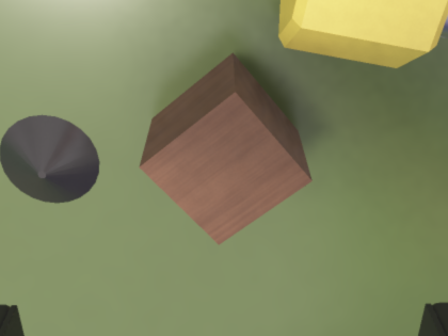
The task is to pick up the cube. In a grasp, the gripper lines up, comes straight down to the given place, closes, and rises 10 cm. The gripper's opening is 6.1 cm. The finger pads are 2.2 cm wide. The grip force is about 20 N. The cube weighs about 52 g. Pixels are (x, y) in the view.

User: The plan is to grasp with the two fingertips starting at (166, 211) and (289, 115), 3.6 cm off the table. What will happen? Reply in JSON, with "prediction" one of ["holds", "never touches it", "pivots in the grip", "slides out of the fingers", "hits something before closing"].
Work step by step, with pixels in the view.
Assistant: Way in: clear.
The fingers overlap it by 0.9 cm from their tips.
Width at the pads: 4.4 cm
Once gripped, the pads press on it head-on.
Weight: about 52 g
Center of mass: (226, 147), 0.1 cm horizontally from the middle of where it's gripped
The pads can hold that.
Answer: {"prediction": "holds"}
